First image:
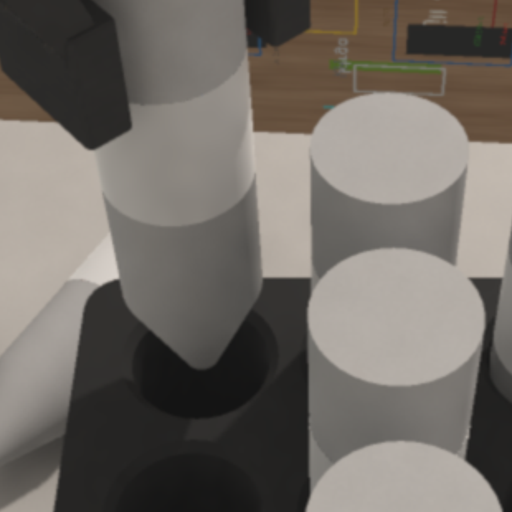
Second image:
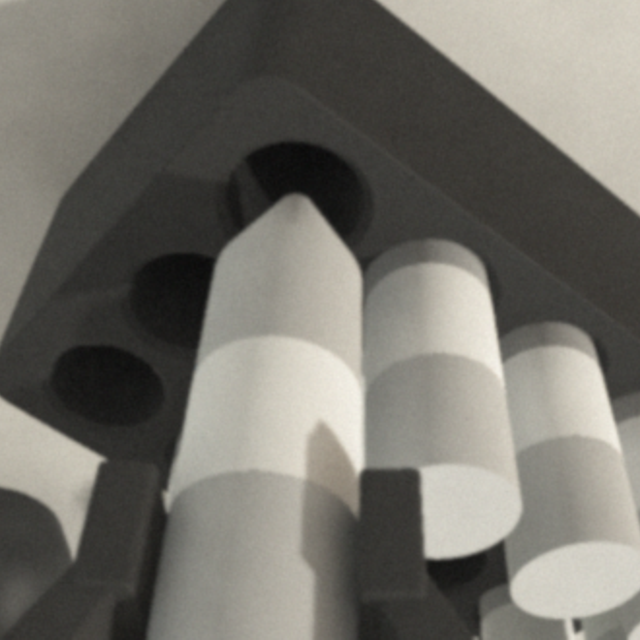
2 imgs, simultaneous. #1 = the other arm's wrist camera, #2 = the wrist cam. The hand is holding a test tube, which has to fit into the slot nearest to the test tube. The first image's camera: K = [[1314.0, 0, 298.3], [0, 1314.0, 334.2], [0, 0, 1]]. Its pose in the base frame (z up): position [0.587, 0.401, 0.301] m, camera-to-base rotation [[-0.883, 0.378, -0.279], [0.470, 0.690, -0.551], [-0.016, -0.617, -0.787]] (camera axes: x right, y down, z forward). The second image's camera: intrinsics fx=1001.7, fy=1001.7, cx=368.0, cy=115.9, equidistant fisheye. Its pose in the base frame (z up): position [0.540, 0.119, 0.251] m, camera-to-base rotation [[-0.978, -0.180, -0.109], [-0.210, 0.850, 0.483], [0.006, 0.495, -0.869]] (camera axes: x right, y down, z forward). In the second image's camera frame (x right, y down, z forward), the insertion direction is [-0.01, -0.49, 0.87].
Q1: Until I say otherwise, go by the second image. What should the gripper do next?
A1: It's lined up and straight, so push it straight in.
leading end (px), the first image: [202, 356]
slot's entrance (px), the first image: [200, 356]
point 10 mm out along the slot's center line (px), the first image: [196, 327]
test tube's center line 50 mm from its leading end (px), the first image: [180, 192]
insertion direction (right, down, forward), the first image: [0.02, 0.62, 0.79]
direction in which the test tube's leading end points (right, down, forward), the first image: [0.02, 0.62, 0.79]
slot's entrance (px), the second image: [294, 206]
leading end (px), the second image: [295, 208]
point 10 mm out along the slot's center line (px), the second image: [291, 234]
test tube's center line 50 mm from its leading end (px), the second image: [278, 373]
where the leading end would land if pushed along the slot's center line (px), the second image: [295, 207]
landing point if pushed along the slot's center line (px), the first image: [202, 356]
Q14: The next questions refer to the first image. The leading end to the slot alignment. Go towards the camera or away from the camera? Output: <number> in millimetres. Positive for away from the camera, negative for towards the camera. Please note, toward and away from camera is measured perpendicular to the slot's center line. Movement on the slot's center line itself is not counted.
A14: +0.1
